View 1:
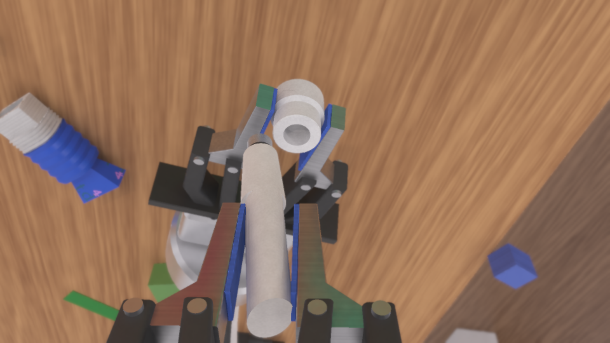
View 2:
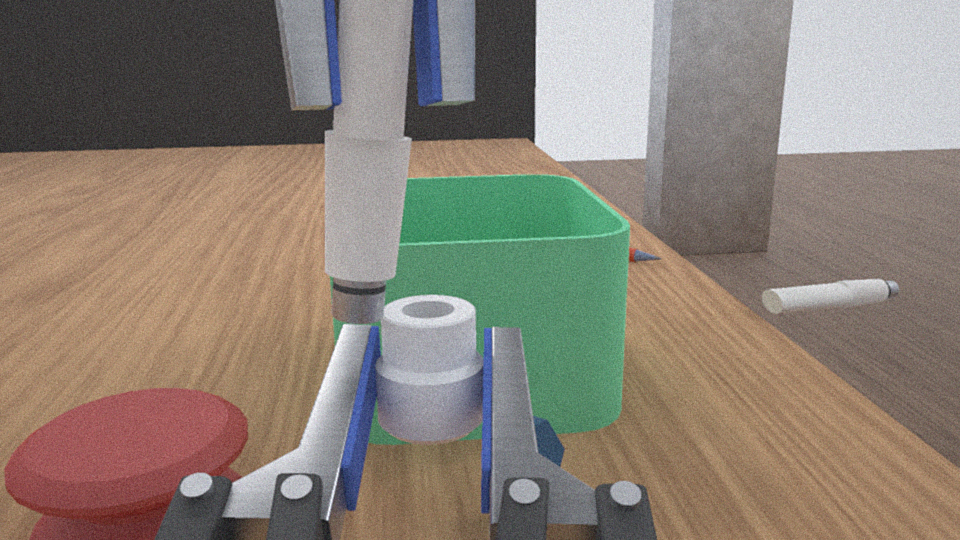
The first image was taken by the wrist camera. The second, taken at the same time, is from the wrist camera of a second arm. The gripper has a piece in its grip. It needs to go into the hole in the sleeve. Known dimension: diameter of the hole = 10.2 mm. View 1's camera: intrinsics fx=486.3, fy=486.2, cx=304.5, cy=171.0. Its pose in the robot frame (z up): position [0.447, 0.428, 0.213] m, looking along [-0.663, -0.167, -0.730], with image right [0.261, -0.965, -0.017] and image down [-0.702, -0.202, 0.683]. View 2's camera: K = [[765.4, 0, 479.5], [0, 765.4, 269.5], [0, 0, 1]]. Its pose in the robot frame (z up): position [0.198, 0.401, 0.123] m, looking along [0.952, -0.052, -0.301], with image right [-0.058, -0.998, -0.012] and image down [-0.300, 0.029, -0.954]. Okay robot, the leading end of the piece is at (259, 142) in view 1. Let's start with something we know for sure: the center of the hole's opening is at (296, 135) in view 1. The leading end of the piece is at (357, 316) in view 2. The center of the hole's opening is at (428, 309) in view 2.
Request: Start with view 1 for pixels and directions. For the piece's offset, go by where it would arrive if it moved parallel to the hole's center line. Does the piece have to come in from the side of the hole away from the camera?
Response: Yes
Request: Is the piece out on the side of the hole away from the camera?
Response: Yes
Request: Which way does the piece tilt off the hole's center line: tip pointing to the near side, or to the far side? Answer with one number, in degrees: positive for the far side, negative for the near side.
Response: 1
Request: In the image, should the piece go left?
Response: No
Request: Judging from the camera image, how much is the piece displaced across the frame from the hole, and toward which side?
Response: 13.6 mm toward the left
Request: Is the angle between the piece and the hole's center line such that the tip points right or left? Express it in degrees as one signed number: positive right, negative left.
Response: -6
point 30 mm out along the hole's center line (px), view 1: (295, 191)
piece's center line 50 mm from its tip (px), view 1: (265, 245)
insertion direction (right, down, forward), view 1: [0.01, -0.67, 0.74]
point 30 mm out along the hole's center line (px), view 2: (423, 152)
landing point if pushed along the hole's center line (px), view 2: (357, 322)
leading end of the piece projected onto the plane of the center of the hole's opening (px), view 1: (259, 140)
